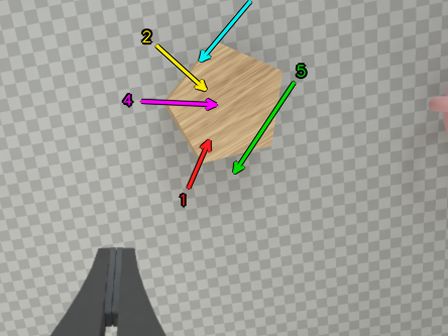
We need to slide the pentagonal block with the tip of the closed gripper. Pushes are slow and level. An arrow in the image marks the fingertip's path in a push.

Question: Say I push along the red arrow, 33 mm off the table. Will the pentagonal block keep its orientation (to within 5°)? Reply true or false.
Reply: true
